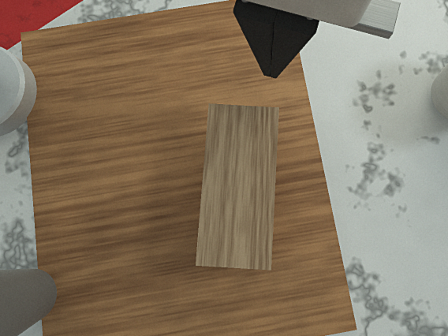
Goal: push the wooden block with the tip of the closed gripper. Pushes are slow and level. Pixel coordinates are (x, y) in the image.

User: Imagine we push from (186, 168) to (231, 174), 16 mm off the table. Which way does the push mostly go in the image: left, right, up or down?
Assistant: right

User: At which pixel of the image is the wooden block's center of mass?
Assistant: (240, 188)

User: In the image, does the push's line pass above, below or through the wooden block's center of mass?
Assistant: Above it

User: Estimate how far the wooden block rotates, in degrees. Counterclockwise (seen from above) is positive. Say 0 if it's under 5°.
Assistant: -20
